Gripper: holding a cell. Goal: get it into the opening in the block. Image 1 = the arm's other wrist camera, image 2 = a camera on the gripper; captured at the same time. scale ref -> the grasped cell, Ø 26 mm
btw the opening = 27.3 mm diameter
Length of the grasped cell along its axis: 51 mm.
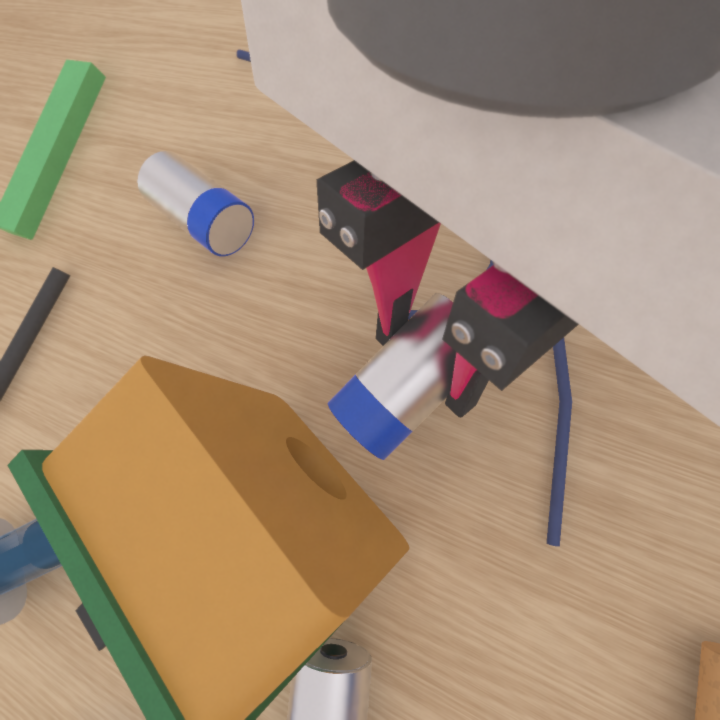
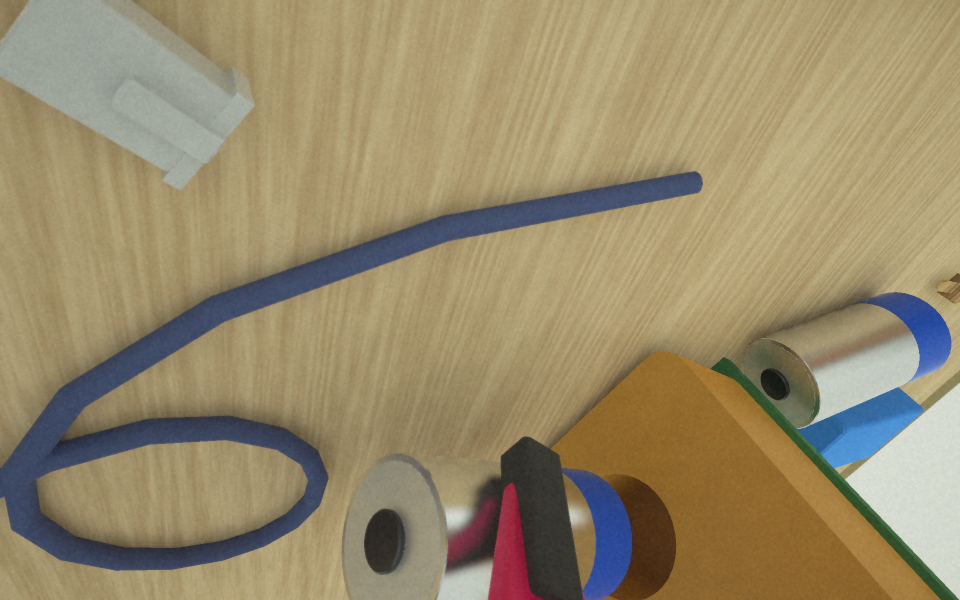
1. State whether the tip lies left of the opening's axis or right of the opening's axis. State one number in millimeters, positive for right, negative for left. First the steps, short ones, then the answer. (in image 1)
Tip at (355, 431), opening at (316, 467)
Gap along the axis ≈ 17.4 mm
Pushed straight in, it lands at (318, 468)
Its miss has a component of 2.3 px right
Scale that way ≈ 3.08 px/mm
Offset = 2.3 / 3.08 = 0.7 mm
Answer: 0.7

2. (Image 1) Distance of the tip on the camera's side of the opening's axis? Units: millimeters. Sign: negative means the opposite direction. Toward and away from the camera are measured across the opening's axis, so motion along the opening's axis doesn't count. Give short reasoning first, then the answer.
Image 1: tip at (355, 431), opening at (316, 467)
Image 2: tip at (577, 533), opening at (620, 535)
Let g be the gap along the axis, d the offset away from image 1's camera, and s the offset to the right in image 1
s ≈ 0.7 mm
In image 1 it looks 16.9 mm out along the axis: 0.96 g + 0.26 d = 16.9
In image 2 it looks -0.8 mm across the axis (down is positive): -0.74 d - 0.67 s = -0.8
Solving: g = 17.5 mm, d = 0.4 mm
Answer: -0.4

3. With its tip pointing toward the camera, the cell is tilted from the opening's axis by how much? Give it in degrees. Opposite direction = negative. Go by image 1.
0

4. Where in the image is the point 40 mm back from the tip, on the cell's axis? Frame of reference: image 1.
(442, 343)

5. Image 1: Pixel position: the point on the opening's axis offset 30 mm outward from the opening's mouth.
(381, 402)

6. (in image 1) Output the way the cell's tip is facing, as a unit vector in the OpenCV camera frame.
[-0.70, 0.72, 0.06]

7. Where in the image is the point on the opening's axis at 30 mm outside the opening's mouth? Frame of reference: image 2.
(540, 539)

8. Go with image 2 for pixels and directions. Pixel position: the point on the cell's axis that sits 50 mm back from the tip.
(387, 540)

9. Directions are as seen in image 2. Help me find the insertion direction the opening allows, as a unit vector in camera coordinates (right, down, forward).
[0.70, 0.26, 0.67]

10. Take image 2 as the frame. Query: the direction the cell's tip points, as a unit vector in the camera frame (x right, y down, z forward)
[0.70, 0.26, 0.67]

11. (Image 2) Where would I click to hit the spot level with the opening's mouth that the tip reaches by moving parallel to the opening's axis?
(620, 531)
